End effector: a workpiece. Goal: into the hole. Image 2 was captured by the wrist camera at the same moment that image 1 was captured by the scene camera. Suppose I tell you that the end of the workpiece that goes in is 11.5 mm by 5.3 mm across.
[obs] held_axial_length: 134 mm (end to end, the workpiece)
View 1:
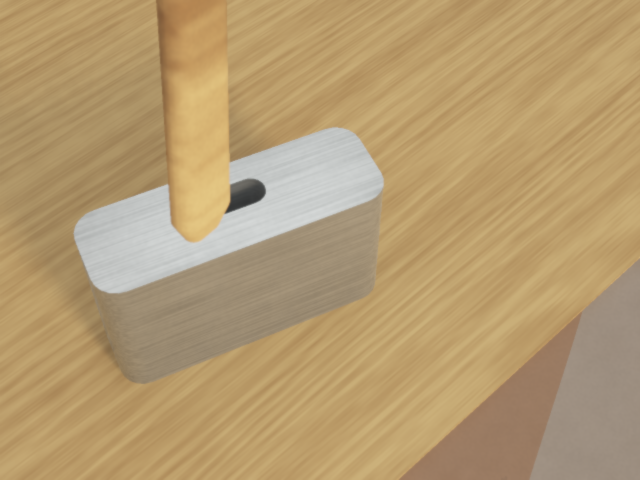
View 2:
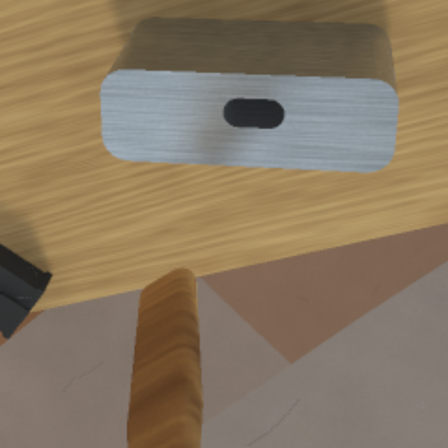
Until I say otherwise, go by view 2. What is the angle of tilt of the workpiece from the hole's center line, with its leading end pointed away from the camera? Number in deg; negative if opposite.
13.4

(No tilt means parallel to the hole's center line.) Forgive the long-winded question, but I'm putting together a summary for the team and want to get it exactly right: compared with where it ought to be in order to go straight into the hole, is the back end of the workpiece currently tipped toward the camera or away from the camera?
Toward

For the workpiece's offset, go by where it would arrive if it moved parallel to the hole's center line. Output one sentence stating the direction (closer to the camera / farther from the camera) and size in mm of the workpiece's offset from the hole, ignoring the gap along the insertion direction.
The workpiece is 26.5 mm farther from the camera.

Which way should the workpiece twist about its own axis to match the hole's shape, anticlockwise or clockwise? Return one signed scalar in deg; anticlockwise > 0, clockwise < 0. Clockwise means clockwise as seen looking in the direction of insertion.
-31.2

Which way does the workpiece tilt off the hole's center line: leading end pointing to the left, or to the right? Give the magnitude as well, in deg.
5.4° left

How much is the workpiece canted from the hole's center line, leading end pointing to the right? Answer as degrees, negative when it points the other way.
-5.4

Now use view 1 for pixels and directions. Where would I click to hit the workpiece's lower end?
[201, 229]

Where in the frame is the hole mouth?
[235, 196]

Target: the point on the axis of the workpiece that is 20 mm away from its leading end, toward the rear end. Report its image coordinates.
[197, 125]

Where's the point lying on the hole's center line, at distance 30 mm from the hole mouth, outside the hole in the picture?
[224, 90]

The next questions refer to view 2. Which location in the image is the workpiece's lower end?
[168, 282]

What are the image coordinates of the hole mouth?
[253, 113]

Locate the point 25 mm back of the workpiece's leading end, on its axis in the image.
[167, 333]

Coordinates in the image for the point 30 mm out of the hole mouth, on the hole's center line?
[240, 177]

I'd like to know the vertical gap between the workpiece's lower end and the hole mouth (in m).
0.0275

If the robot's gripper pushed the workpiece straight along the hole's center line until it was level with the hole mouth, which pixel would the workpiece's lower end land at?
[187, 215]

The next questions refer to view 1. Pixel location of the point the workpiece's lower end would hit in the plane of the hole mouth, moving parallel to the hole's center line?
[215, 318]

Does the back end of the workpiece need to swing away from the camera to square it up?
No
